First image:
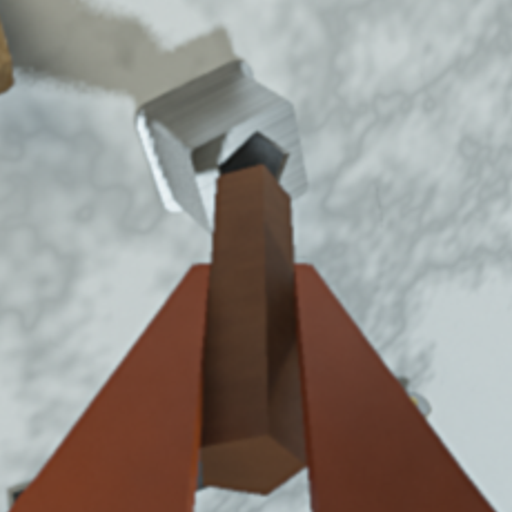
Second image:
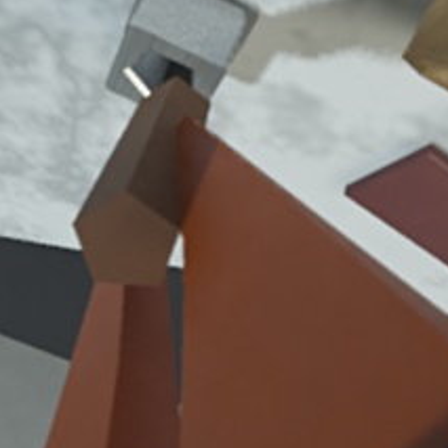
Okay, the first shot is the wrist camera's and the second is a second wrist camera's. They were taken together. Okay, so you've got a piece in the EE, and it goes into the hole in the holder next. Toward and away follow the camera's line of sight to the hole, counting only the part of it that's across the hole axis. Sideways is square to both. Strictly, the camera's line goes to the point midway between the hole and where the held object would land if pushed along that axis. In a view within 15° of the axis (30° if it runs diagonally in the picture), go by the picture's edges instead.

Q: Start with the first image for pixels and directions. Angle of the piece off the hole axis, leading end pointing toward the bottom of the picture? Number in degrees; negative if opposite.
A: -29

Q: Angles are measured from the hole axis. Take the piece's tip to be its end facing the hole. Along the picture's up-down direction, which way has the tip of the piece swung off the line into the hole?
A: Upward

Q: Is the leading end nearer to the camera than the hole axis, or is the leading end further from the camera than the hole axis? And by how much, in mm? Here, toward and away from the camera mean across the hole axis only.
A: nearer, 7.8 mm

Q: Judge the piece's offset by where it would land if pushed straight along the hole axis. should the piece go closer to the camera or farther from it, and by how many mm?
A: farther from the camera, 7.8 mm

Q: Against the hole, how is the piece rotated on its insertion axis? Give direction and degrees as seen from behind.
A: Clockwise 11°

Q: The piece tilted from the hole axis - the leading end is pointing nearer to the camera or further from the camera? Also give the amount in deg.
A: further, 17 deg

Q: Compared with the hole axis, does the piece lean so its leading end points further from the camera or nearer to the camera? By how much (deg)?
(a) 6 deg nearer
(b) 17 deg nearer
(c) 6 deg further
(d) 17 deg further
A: d
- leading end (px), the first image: (249, 196)
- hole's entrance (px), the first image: (253, 172)
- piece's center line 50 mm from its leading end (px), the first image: (249, 443)
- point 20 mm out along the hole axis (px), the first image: (314, 219)
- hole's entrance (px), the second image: (162, 79)
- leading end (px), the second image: (175, 111)
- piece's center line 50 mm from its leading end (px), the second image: (131, 230)
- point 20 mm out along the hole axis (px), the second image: (129, 151)
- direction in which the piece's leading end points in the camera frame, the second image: [0.13, -0.34, 0.93]
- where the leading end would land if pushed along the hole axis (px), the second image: (194, 69)
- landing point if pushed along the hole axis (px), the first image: (215, 169)
